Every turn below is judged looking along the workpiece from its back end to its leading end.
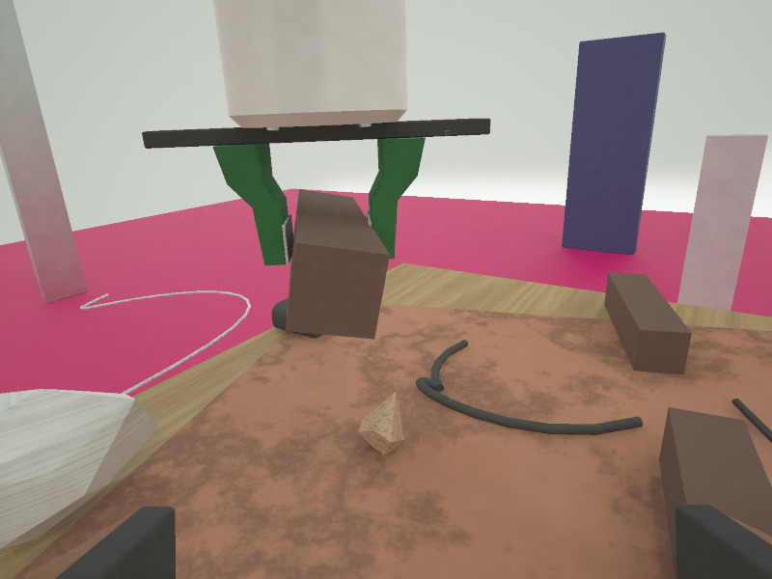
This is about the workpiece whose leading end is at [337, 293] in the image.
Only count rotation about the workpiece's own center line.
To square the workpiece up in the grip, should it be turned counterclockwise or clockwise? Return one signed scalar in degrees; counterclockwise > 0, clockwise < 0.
-12

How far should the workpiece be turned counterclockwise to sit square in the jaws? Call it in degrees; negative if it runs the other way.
-12
